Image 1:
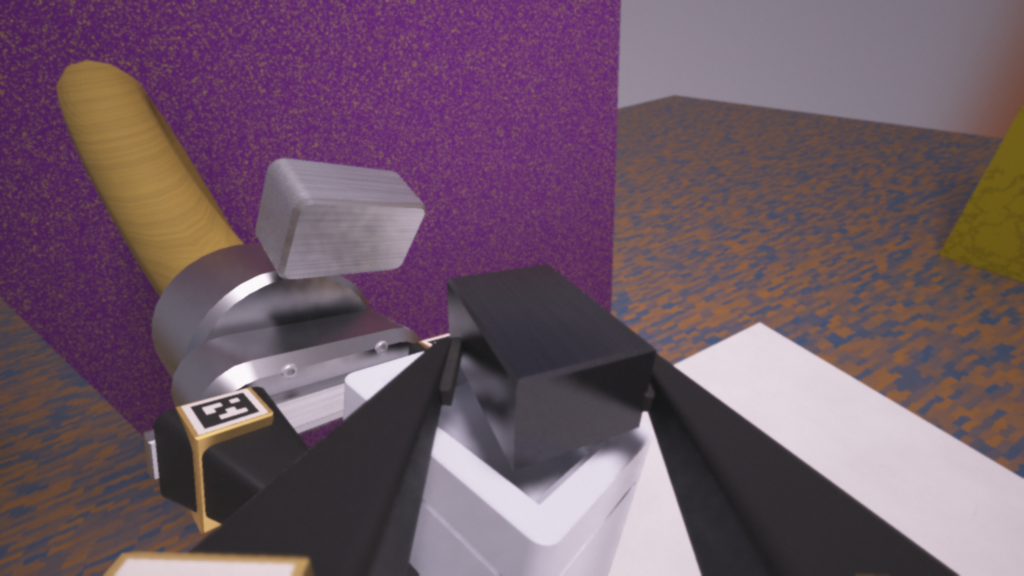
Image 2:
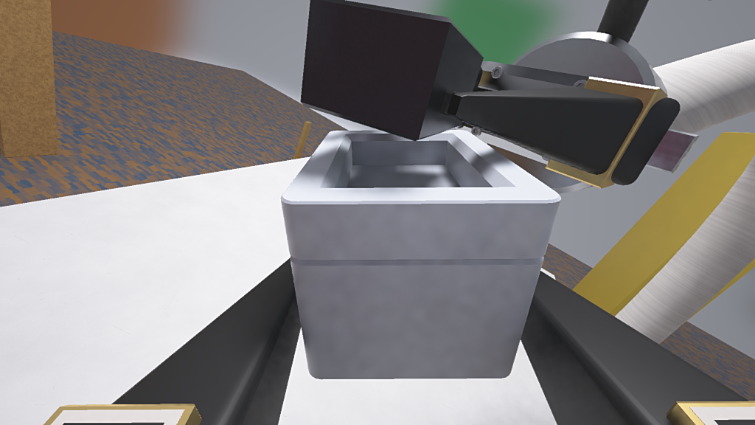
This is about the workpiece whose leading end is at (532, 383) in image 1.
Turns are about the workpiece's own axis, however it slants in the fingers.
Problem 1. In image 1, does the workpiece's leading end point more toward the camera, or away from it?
away
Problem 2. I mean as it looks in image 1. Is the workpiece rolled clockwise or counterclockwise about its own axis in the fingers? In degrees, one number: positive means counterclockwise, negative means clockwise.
24
